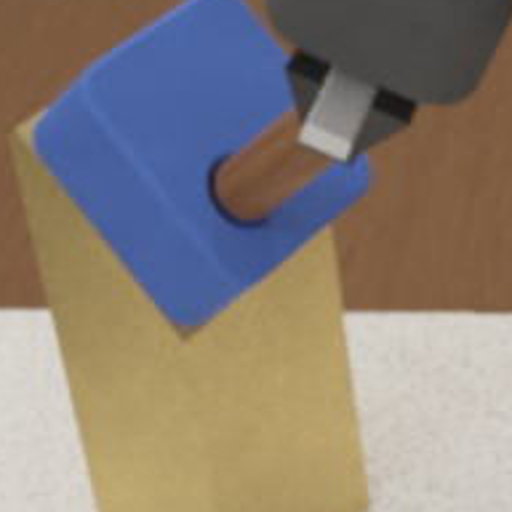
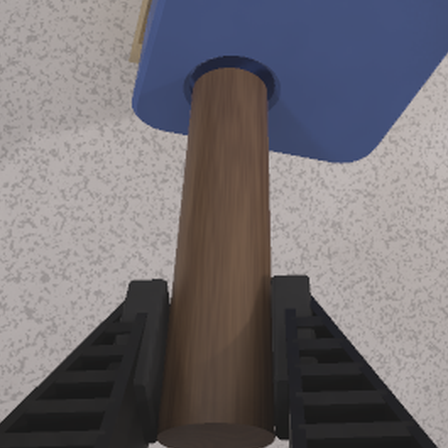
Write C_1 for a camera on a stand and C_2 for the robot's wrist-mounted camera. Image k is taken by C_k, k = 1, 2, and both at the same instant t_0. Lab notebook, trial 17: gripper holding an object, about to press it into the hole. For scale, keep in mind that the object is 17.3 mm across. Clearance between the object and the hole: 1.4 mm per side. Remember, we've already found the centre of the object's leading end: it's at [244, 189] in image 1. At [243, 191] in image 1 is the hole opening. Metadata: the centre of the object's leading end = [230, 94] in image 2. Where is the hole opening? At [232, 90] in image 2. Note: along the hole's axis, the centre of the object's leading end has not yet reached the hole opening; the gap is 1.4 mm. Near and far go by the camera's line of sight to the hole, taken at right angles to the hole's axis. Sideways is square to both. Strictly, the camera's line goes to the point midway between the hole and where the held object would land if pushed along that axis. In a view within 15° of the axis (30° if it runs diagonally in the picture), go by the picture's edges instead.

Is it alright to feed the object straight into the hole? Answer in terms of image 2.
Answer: Yes. It's lined up and straight, so slide it straight in.
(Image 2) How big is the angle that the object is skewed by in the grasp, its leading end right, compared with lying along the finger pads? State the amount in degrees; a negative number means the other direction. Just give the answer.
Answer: 0.4
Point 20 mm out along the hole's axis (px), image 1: [282, 160]
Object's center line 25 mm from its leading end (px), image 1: [293, 150]
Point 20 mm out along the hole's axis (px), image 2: [230, 161]
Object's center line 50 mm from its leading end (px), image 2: [221, 314]
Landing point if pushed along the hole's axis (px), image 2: [230, 89]
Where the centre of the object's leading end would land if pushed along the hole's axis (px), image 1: [242, 191]
